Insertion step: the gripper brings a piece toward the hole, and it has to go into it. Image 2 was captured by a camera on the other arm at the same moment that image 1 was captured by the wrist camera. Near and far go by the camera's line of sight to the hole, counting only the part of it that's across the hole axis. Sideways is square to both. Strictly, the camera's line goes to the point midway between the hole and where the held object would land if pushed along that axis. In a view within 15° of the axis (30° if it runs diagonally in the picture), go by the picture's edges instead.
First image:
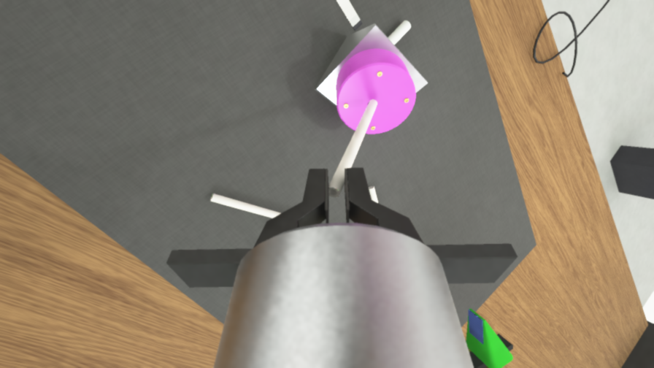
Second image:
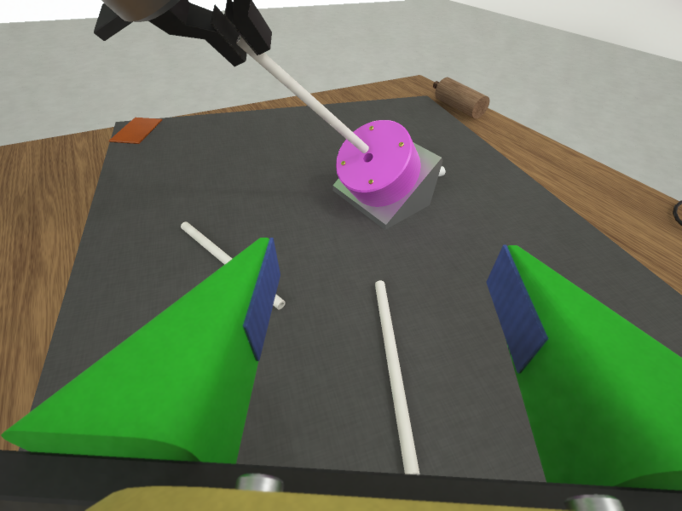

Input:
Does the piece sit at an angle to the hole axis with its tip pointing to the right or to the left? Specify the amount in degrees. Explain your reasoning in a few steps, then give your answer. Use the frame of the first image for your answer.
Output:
Tip at (373, 103)
50 mm back along its center line: (360, 132)
If it were straight, that would be at (381, 141)
The difference has a component of 18.8 px to the left
At about 1.51 px/mm, that's 18.8 / 1.51 = 12.5 mm
Its back end leans asin(12.5 / 50) = 14° that way, so its tip points to the right
=> Right, 14 degrees

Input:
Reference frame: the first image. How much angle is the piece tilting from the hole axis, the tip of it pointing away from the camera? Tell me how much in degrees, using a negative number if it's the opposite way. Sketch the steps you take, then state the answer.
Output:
Tip at (373, 103)
50 mm back along its center line: (360, 132)
If it were straight, that would be at (381, 141)
The difference has a component of 12.1 px nearer to the camera
At about 1.18 px/mm, that's 12.1 / 1.18 = 10.3 mm
Its back end leans asin(10.3 / 50) = 12° that way, so its tip points further from the camera
=> 12

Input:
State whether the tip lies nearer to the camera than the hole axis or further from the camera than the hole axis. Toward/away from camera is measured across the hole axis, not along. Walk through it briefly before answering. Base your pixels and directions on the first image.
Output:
The first image: tip at (373, 103), hole at (372, 105)
The second image: tip at (365, 149), hole at (368, 157)
Let g be the gap along the axis, d the offset away from the first image's camera, and s the offset to the right in the first image
s ≈ 1.0 mm
In the first image it looks -1.0 mm out along the axis: 0.52 g + 0.85 d = -1.0
In the second image it looks 6.2 mm out along the axis: 0.64 g - 0.75 d - 0.17 s = 6.2
Solving: g = 5.0 mm, d = -4.2 mm
=> Nearer
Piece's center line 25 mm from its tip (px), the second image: (344, 130)
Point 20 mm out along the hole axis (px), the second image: (358, 143)
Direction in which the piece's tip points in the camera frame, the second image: [0.68, 0.35, 0.64]
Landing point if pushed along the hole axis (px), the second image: (367, 153)
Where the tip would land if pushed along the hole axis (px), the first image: (372, 100)

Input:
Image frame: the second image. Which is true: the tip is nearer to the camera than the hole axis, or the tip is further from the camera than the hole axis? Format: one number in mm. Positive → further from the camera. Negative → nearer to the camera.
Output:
3.9

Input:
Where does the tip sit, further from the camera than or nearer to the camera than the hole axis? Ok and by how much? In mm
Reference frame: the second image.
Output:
Further, 3.9 mm
